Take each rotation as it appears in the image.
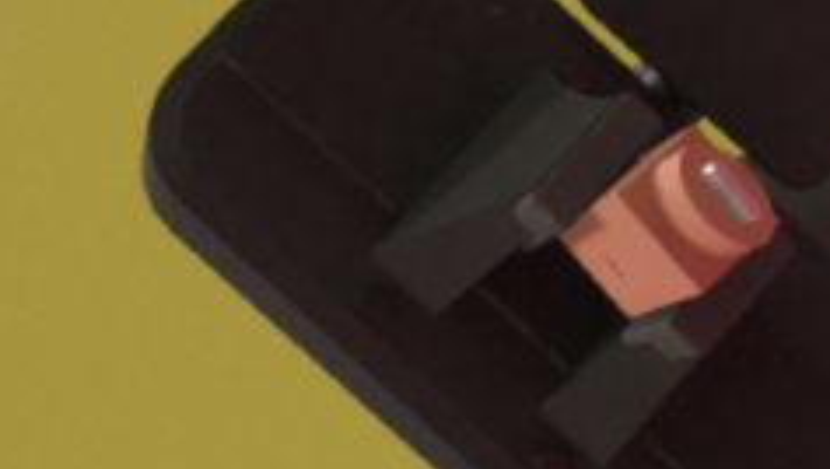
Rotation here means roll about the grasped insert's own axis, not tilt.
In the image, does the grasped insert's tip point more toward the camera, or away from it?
toward
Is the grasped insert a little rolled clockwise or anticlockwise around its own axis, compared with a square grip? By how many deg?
6.3° clockwise
